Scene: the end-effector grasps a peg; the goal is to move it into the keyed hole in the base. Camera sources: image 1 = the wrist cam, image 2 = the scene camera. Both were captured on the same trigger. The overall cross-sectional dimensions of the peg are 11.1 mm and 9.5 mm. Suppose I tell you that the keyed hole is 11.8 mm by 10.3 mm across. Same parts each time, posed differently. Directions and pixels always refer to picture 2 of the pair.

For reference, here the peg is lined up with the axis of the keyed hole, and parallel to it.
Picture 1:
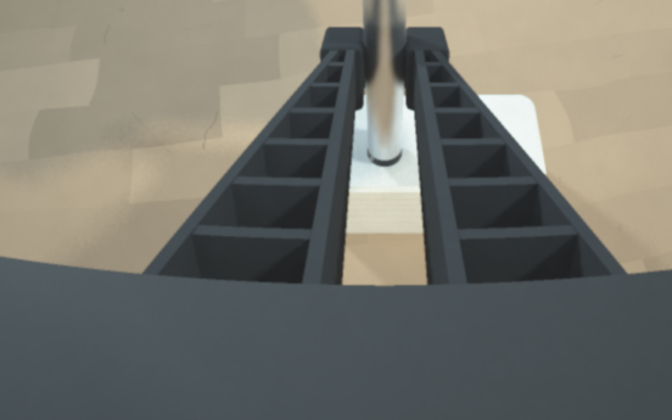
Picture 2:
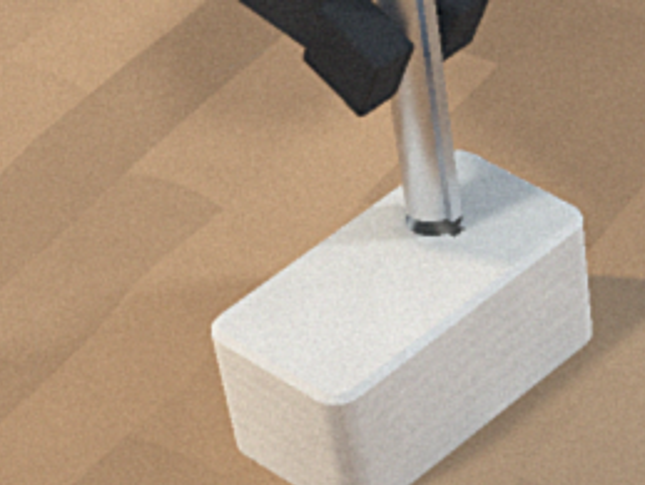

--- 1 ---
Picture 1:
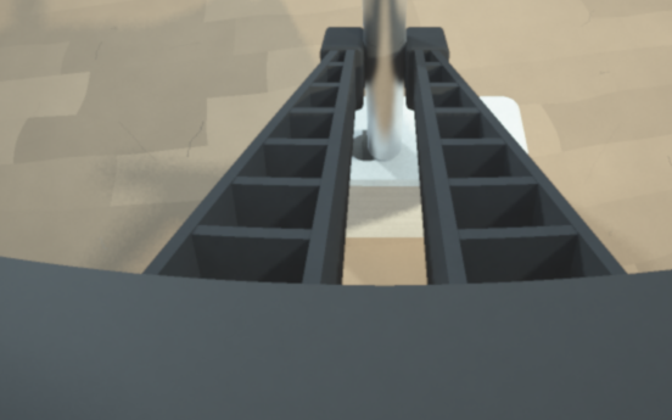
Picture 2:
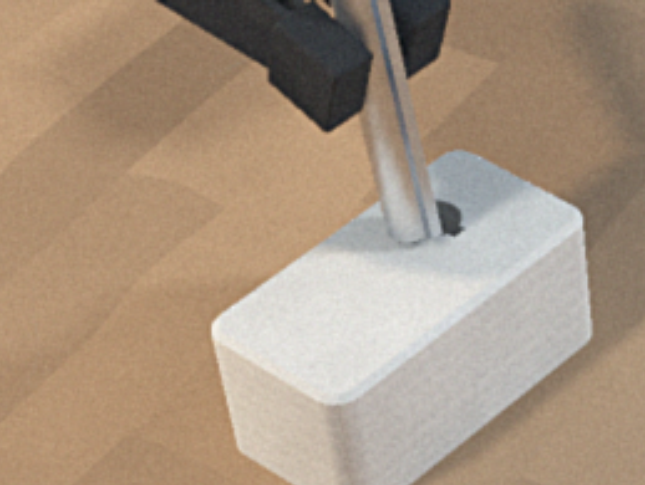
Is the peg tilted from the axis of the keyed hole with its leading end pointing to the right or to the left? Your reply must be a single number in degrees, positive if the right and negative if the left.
+4
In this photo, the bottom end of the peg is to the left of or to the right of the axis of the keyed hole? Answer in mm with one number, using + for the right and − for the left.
-4

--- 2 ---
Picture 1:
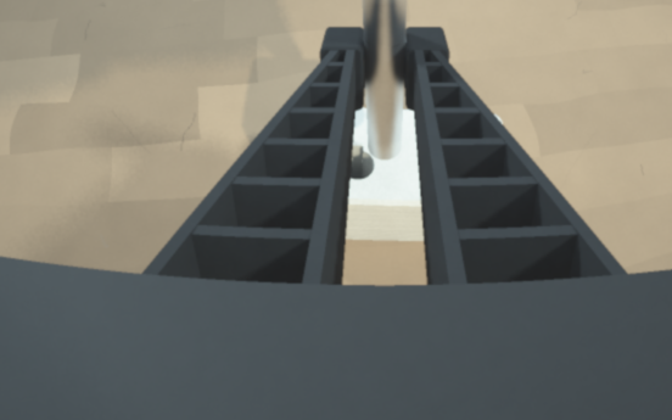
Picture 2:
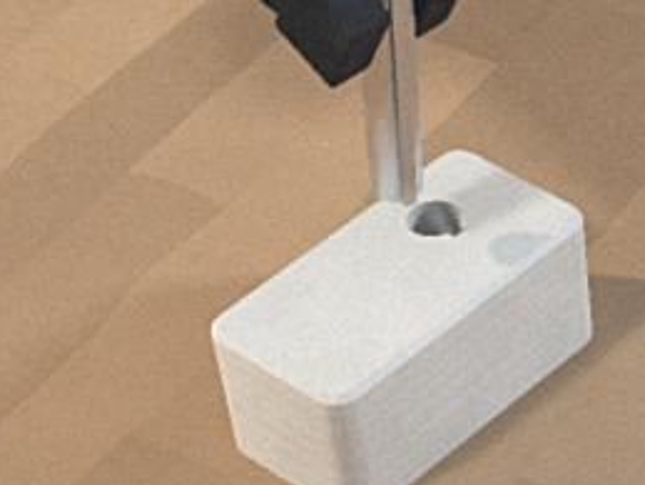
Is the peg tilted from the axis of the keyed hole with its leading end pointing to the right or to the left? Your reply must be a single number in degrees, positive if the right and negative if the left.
-4
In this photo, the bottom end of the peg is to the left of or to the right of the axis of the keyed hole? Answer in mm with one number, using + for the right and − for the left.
-6

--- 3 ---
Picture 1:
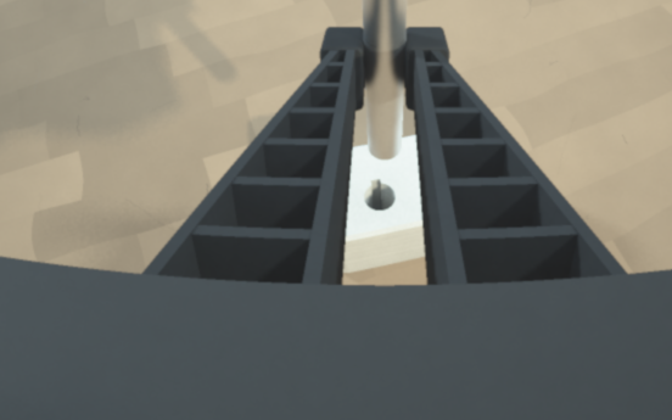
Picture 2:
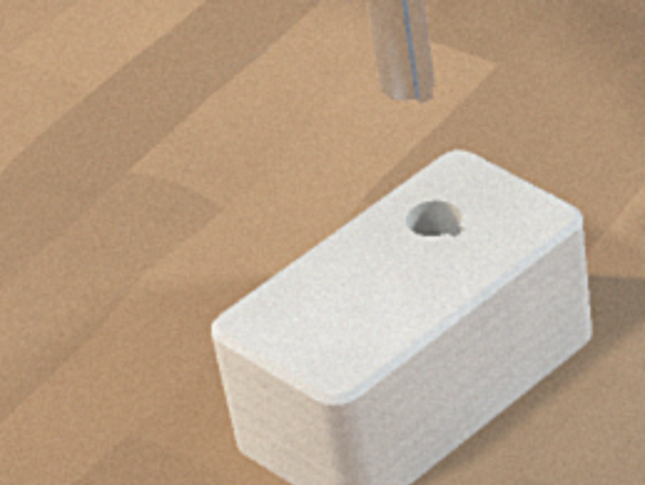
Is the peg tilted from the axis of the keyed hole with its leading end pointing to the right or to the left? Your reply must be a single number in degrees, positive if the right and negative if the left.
0
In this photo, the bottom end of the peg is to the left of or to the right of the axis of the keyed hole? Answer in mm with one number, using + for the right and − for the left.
-1

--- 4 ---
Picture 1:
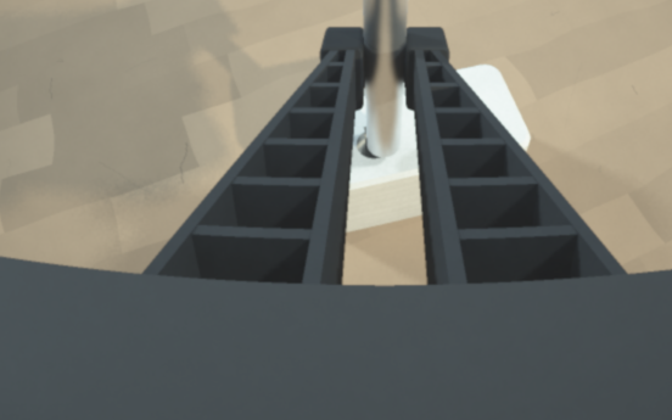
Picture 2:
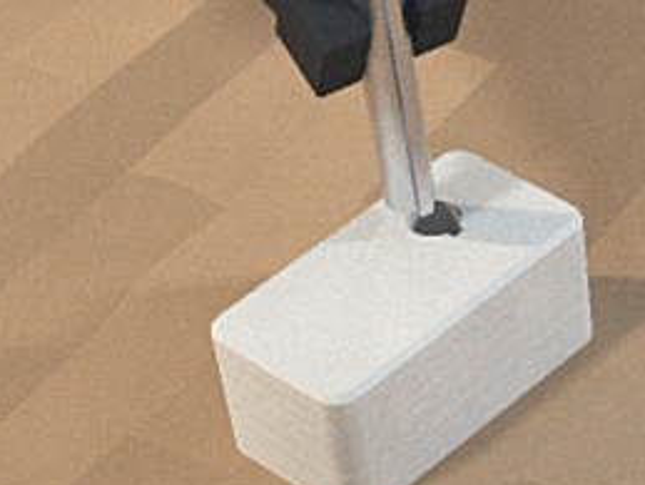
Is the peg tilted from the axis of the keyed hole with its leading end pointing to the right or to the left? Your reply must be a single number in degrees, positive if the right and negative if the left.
+1
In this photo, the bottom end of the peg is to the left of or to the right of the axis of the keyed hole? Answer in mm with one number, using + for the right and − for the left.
-4
